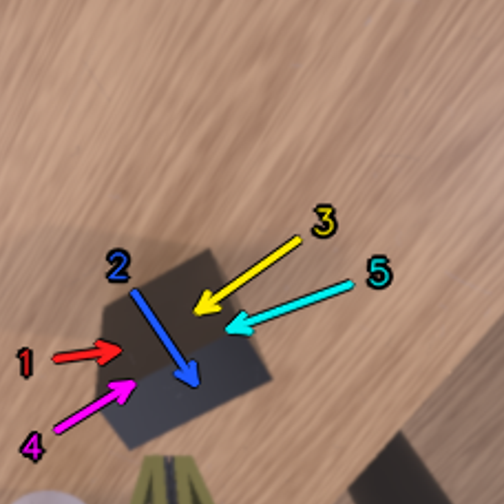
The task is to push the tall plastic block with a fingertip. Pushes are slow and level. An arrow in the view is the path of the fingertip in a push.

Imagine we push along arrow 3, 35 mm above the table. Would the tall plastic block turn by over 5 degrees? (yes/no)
no

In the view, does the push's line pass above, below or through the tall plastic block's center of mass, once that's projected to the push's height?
Through it

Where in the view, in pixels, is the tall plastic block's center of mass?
[174, 337]

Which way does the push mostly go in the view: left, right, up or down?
left
